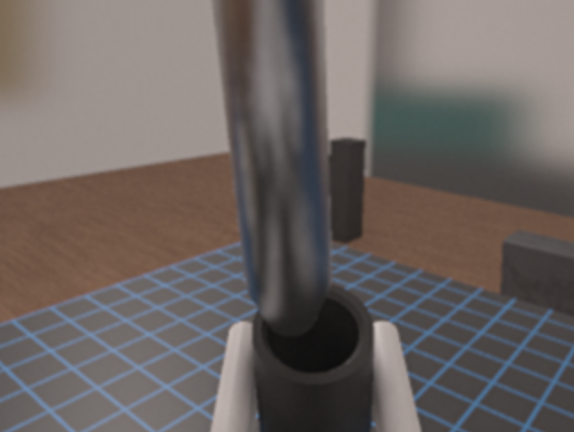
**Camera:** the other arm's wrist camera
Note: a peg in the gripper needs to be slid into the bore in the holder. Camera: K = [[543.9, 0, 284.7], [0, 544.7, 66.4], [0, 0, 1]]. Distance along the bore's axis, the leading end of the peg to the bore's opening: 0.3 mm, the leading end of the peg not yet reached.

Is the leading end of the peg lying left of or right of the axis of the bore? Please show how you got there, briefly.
Tip at [291, 314], bore at [312, 327]
Gap along the axis ≈ 0.3 mm
Pushed straight in, it lands at [291, 315]
Its miss has a component of 21.3 px left
Scale that way ≈ 5.7 px/mm
Offset = 21.3 / 5.7 = 3.7 mm
=> left
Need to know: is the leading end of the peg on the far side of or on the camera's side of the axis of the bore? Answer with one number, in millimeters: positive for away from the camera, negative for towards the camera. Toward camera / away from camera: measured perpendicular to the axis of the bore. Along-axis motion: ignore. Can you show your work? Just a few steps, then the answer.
Tip at [291, 314], bore at [312, 327]
Gap along the axis ≈ 0.3 mm
Pushed straight in, it lands at [291, 315]
Its miss has a component of 12.3 px away from the camera
Scale that way ≈ 4.68 px/mm
Offset = 12.3 / 4.68 = 2.6 mm
=> +2.6
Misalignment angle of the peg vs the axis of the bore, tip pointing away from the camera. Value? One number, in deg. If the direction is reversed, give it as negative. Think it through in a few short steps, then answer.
If it were straight, the peg would be seen about 43° from end-on
It's seen about 41° from end-on
Its tail end leans 43 - 41 = 2° towards the camera, so its tip points away from the camera
=> +2
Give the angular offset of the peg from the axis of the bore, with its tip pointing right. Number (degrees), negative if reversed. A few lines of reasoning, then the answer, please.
Tip at [291, 314]
50 mm back along its center line: [272, 57]
If it were straight, that would be at [279, 51]
The difference has a component of 7.1 px left
At about 7.13 px/mm, that's 7.1 / 7.13 = 1.0 mm
Its tail end leans asin(1.0 / 50) = 1° that way, so its tip points right
=> +1
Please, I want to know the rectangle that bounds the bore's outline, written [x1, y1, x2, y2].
[266, 291, 359, 368]
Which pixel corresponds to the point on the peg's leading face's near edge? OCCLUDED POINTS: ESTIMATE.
[291, 336]
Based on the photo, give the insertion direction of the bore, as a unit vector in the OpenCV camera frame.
[0.04, 0.92, 0.39]
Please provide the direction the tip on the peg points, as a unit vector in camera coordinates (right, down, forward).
[0.06, 0.90, 0.42]
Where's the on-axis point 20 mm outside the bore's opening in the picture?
[310, 234]
